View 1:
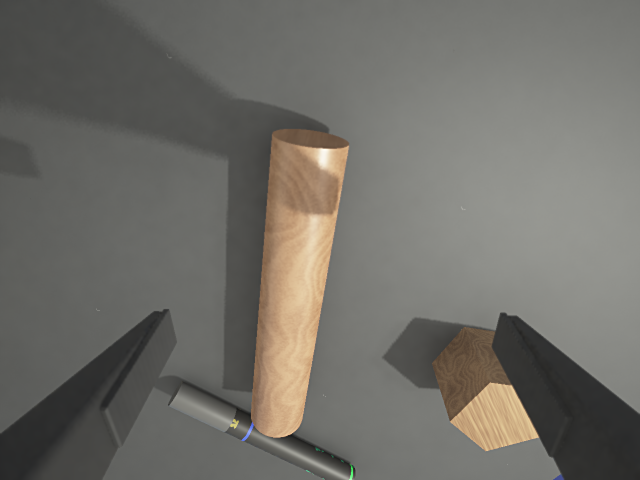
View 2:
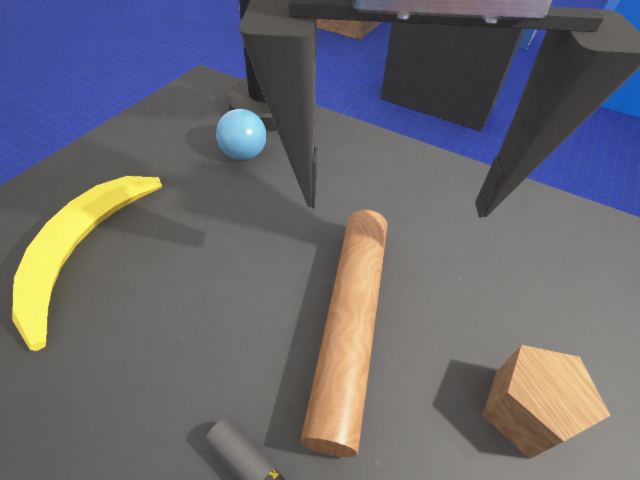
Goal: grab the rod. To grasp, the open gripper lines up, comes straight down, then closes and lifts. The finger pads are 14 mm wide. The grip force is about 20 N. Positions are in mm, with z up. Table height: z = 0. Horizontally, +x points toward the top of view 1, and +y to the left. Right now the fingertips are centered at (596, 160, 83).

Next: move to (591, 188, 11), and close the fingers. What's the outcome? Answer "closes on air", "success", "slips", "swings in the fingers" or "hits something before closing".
success

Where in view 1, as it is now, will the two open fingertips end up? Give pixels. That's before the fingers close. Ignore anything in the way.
(174, 236) and (379, 237)

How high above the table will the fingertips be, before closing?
11 mm

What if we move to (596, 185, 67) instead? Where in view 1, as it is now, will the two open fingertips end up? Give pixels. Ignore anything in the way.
(122, 294) and (406, 297)

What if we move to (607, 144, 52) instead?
(242, 248) and (514, 249)

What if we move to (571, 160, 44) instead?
(217, 312) and (448, 315)

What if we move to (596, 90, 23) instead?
(378, 241) and (605, 242)

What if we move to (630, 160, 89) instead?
(140, 238) and (534, 240)

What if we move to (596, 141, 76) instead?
(238, 312) and (546, 316)

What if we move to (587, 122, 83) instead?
(295, 348) and (612, 353)
